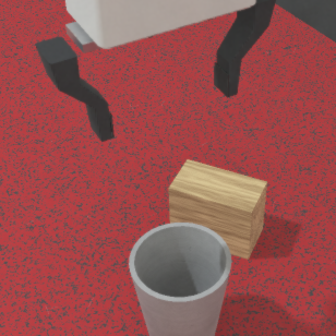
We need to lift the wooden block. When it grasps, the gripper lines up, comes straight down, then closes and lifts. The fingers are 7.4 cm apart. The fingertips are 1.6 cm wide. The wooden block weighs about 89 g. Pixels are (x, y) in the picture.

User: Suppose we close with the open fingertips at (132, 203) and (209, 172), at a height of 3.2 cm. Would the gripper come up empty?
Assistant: Yes
